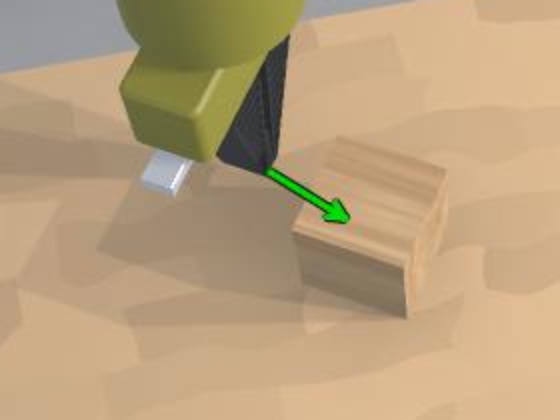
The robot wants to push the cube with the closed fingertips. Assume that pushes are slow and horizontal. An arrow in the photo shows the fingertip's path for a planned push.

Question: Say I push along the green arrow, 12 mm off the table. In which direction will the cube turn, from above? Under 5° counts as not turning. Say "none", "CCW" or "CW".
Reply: none
